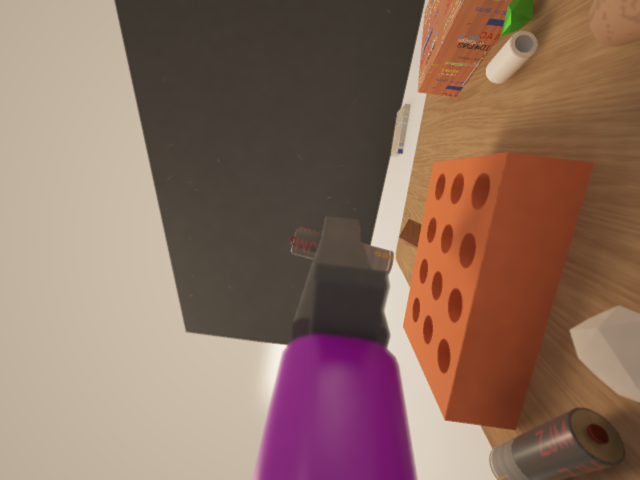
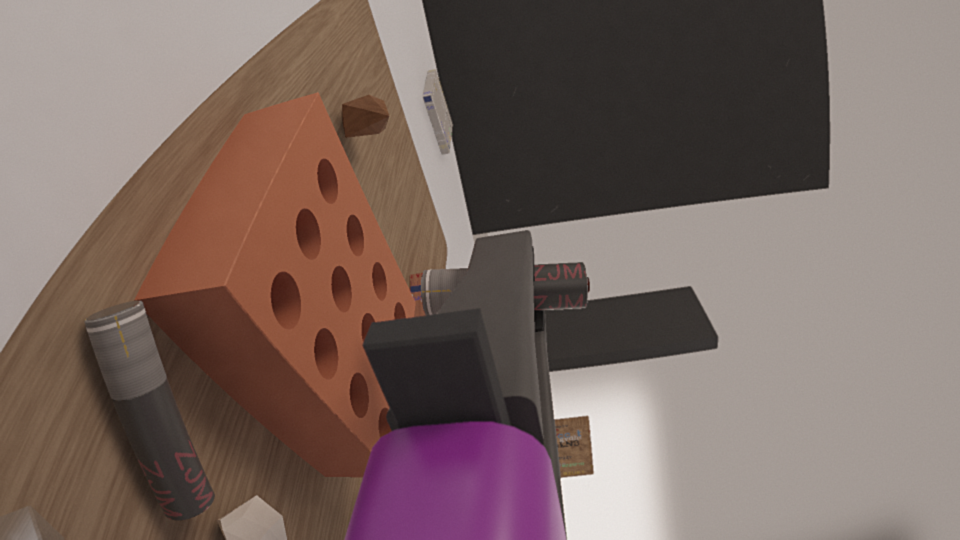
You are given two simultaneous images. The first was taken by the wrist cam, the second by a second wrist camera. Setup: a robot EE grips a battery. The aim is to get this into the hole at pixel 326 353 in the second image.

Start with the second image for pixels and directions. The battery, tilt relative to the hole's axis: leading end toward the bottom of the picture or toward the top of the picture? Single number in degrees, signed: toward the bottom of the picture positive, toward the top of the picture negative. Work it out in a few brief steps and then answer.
Leading end at x=424, y=292
50 mm back along its center line: x=584, y=284
If it were straight, that would be at x=585, y=271
The difference has a component of 12.5 px toward the bottom of the picture
At about 3.28 px/mm, that's 12.5 / 3.28 = 3.8 mm
Its rear end leans asin(3.8 / 50) = 4° that way, so its leading end points toward the top of the picture
Answer: -4

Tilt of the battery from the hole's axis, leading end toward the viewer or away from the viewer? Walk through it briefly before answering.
If it were straight, the battery would be seen about 74° from end-on
It's seen about 80° from end-on
Its rear end leans 80 - 74 = 6° away from the viewer, so its leading end points toward the viewer
Answer: toward

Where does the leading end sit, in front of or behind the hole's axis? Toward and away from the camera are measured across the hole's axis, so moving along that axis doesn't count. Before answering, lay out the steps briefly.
The second image: leading end at x=424, y=292, hole at x=326, y=353
The first image: leading end at x=389, y=264, hole at x=454, y=305
Let g be the gap along the axis, d the offset away from the second image's camera, and s the offset downward in the second image
s ≈ -14.9 mm
In the second image it looks 32.1 mm out along the axis: 0.89 g + 0.46 d + 0.03 s = 32.1
In the first image it looks -16.0 mm across the axis (down is positive): -0.95 d - 0.32 s = -16.0
Solving: g = 25.3 mm, d = 21.9 mm
Answer: behind

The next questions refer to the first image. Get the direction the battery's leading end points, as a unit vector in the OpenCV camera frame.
[0.97, 0.25, 0.00]

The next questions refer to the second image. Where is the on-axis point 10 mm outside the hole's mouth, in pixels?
x=357, y=351

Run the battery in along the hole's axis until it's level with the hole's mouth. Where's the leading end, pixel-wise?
x=351, y=302

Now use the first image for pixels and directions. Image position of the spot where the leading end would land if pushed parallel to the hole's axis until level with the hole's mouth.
x=439, y=271
